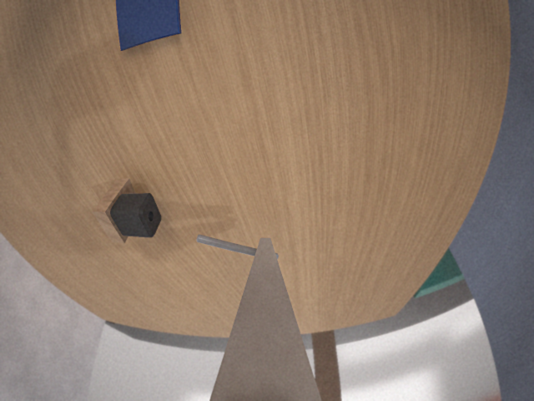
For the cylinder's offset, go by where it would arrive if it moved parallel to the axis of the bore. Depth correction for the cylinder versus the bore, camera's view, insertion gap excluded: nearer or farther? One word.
farther
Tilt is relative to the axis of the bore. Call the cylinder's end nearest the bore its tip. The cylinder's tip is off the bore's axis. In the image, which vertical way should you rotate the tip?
Down
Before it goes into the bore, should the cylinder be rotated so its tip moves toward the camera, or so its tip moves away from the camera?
It should be rotated so its tip moves away from the camera.
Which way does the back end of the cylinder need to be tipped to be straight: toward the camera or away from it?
The back end needs to be tipped toward the camera.
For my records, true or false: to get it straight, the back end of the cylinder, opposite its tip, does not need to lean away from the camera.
True
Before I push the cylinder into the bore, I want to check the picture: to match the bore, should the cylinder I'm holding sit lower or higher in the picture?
higher
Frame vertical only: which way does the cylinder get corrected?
Toward the top
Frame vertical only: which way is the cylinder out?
Toward the bottom
